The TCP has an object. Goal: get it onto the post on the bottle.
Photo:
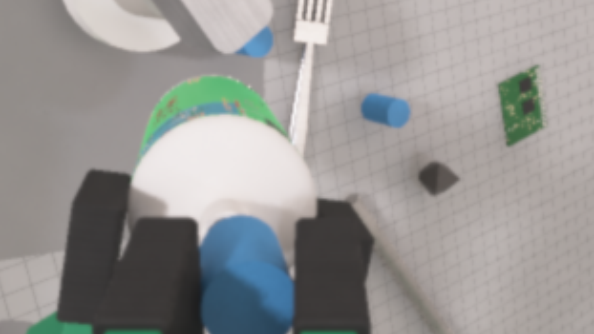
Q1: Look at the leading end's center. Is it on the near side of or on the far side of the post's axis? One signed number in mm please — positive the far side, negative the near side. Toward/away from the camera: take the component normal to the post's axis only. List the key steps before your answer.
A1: Leading end at (239, 253), post at (228, 238)
Gap along the axis ≈ 11.9 mm
Pushed straight on, it lands at (235, 230)
Its miss has a component of 6.4 px to the near side
Scale that way ≈ 4.77 px/mm
Offset = 6.4 / 4.77 = 1.3 mm
=> -1.3
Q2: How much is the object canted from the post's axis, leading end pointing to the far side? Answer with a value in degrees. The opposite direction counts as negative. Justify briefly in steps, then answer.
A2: If it were straight, the object would be seen about 22° from end-on
It's seen about 22° from end-on
Its back end leans 22 - 22 = 0°
=> 0
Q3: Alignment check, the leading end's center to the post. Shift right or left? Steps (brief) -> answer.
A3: Leading end at (239, 253), post at (228, 238)
Gap along the axis ≈ 11.9 mm
Pushed straight on, it lands at (235, 230)
Its miss has a component of 8.5 px right
Scale that way ≈ 5.05 px/mm
Offset = 8.5 / 5.05 = 1.7 mm
=> Left
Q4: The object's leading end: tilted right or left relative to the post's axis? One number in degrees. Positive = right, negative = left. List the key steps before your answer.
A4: Leading end at (239, 253)
20 mm back along its center line: (249, 301)
If it were straight, that would be at (249, 301)
The difference has a component of 0.0 px right
At about 6.53 px/mm, that's 0.0 / 6.53 = 0.0 mm
Its back end leans asin(0.0 / 20) = 0° that way
=> 0
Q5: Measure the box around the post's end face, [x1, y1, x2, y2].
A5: [200, 212, 255, 264]
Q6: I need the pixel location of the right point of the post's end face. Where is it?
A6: (255, 233)
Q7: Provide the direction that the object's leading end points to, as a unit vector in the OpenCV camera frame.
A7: [-0.16, -0.14, 0.98]
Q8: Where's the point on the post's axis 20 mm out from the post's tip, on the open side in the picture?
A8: (234, 280)
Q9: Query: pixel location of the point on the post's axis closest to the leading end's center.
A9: (231, 261)
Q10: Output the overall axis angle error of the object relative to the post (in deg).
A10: 0 deg
